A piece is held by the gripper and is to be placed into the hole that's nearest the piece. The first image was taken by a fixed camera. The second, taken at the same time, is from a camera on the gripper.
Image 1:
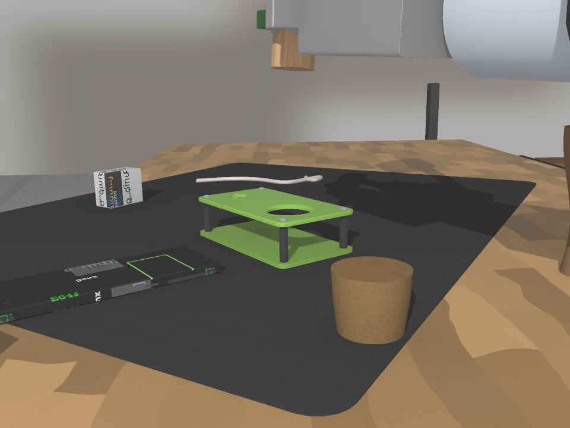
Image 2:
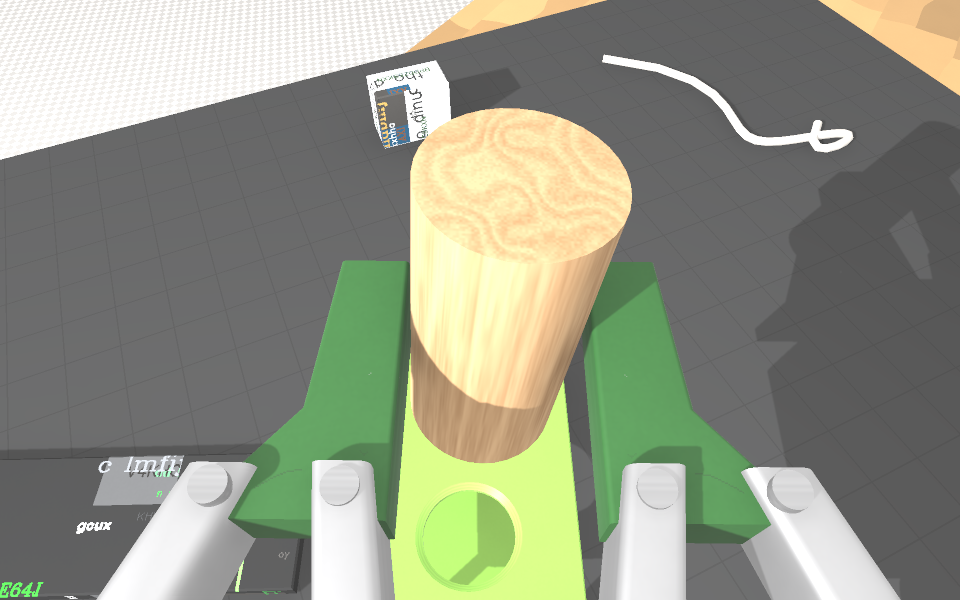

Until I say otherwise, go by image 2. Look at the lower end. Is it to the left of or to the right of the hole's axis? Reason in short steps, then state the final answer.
Lower end at (480, 396), hole at (468, 534)
Gap along the axis ≈ 83.3 mm
Pushed straight in, it lands at (483, 533)
Its miss has a component of 14.8 px right
Scale that way ≈ 3.49 px/mm
Offset = 14.8 / 3.49 = 4.2 mm
Answer: right

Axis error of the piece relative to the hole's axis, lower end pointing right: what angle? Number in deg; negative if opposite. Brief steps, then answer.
Lower end at (480, 396)
50 mm back along its center line: (518, 198)
If it were straight, that would be at (476, 196)
The difference has a component of 41.5 px right
At about 8.45 px/mm, that's 41.5 / 8.45 = 4.9 mm
Its upper end leans asin(4.9 / 50) = 6° that way, so its lower end points left
Answer: -6
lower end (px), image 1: (292, 68)
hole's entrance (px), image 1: (288, 209)
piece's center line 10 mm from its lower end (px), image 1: (293, 51)
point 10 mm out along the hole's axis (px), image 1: (288, 193)
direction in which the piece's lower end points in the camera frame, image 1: [-0.07, 0.98, 0.17]
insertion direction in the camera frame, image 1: [0.01, 0.98, 0.22]
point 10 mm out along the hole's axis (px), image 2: (468, 523)
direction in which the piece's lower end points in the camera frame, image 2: [-0.09, 0.59, 0.80]
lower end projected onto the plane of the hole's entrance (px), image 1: (294, 208)

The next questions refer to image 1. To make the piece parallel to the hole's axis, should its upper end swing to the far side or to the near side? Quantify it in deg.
3° to the near side

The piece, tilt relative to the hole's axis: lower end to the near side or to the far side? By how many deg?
3° to the near side

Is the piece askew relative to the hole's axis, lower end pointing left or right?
left

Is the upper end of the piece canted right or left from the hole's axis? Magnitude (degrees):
5° right
